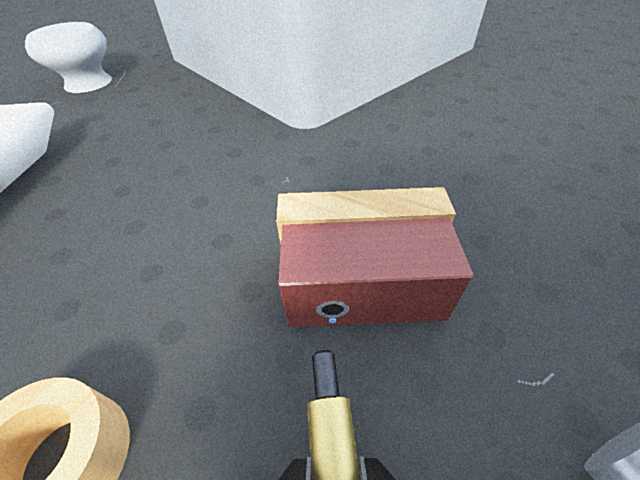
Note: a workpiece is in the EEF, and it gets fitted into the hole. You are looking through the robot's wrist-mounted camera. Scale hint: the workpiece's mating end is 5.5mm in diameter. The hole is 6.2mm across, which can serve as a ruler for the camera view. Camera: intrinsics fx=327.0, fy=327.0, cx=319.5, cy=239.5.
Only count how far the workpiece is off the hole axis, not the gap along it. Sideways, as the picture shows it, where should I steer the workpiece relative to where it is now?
Further right

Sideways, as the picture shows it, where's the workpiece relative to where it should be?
Too far left

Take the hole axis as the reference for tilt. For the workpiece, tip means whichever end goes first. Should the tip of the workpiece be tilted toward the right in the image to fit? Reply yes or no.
yes

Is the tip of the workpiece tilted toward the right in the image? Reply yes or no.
no

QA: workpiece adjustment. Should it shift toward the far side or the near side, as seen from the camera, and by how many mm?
Far side, 1 mm

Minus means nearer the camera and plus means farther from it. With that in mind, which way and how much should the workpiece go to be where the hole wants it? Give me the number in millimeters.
+1 mm

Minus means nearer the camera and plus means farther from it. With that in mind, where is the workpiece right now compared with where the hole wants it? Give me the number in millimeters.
-1 mm

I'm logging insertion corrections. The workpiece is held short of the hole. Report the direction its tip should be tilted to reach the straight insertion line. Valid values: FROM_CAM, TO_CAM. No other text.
FROM_CAM

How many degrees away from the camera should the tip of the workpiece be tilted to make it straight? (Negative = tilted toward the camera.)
8°
